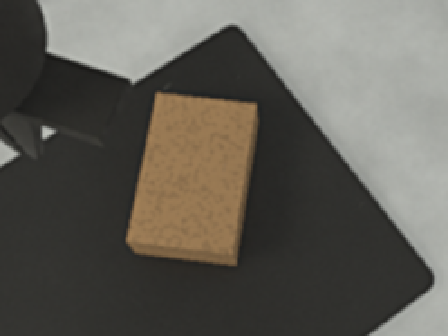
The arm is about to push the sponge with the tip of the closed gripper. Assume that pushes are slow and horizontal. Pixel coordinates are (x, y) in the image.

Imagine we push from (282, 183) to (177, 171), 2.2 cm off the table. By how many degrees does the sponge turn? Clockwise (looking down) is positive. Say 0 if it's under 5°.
0
